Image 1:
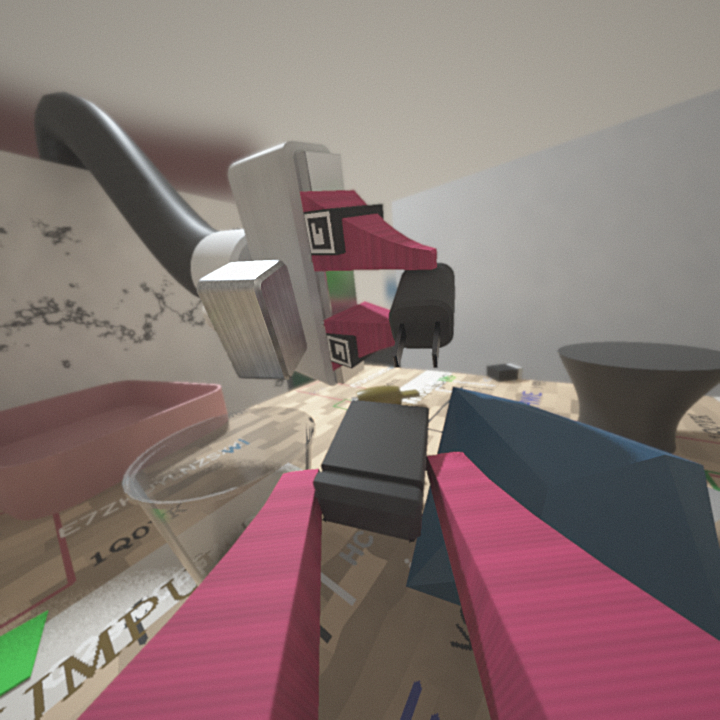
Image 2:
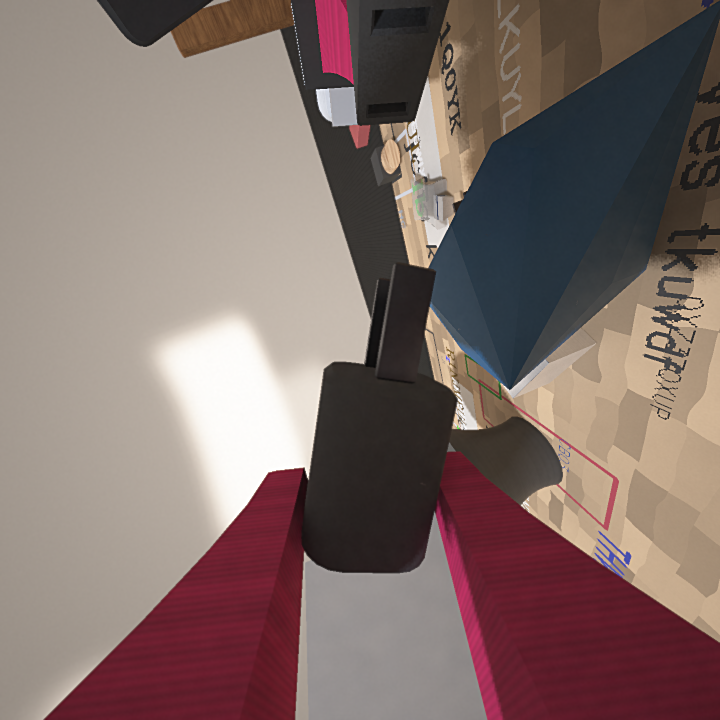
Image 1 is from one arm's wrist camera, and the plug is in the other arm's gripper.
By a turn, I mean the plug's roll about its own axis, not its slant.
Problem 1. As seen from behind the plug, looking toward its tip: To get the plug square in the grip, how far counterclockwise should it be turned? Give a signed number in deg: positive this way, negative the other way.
5.4
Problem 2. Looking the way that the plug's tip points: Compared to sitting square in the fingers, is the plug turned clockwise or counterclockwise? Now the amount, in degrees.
Clockwise, 5.4 deg
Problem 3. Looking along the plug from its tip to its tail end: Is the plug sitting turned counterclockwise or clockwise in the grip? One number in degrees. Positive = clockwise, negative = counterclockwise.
-5.4
